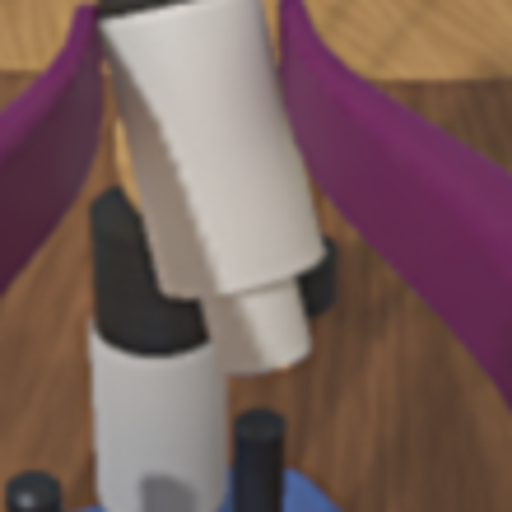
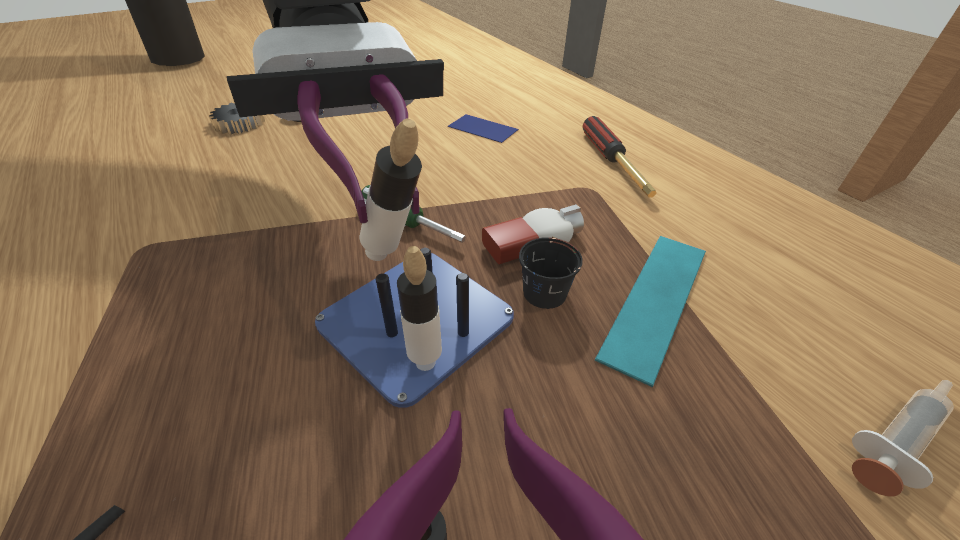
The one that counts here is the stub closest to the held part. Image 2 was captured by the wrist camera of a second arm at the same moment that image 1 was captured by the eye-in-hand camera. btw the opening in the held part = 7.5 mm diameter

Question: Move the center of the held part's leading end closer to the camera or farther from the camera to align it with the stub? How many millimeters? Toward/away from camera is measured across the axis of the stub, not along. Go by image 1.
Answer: 5 mm farther
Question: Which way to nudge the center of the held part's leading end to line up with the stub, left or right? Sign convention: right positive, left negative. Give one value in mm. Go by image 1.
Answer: -1
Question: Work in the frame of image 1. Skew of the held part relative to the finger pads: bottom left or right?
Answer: Right
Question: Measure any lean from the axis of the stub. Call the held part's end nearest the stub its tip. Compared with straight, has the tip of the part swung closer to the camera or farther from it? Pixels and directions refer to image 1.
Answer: closer
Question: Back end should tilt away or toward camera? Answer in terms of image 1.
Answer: toward
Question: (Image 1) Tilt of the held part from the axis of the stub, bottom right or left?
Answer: Right
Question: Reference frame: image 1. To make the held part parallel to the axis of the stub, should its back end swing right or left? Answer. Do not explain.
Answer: Right
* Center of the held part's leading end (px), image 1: (265, 358)
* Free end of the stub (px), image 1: (259, 418)
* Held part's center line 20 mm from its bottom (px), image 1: (226, 204)
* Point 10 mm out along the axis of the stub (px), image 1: (260, 356)
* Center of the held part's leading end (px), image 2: (376, 252)
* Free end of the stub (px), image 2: (381, 276)
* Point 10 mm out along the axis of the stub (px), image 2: (379, 262)
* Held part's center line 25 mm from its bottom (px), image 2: (383, 222)
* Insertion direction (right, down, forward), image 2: [-0.01, 0.72, 0.69]
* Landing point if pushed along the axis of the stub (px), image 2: (379, 270)
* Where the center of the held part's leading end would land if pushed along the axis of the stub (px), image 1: (263, 440)
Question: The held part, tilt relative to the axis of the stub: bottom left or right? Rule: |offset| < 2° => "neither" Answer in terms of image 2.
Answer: Left
